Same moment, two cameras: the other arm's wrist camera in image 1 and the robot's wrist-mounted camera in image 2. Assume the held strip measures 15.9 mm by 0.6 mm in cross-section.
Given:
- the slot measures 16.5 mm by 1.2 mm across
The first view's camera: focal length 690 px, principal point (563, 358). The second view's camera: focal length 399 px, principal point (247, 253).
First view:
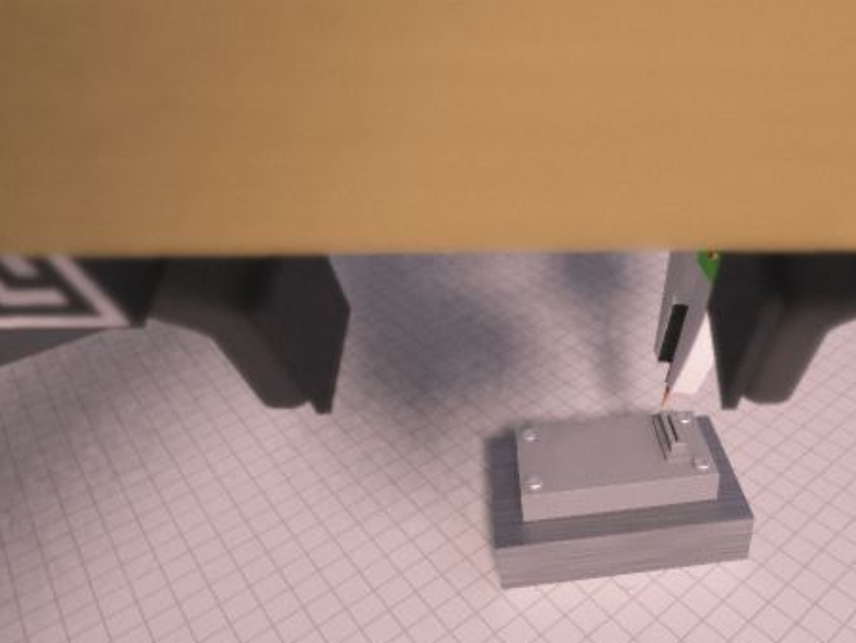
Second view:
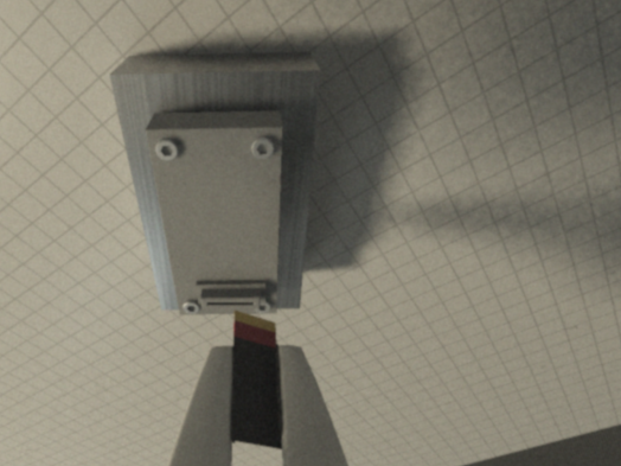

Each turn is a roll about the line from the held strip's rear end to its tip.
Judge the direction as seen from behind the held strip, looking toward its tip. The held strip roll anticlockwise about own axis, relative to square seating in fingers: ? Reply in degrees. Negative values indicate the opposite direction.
-29.8
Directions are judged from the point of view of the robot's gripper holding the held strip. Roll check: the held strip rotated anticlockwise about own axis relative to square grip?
No
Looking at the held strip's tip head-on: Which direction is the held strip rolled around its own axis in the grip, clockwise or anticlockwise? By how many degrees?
29.8 deg anticlockwise
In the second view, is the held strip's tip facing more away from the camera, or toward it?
Away
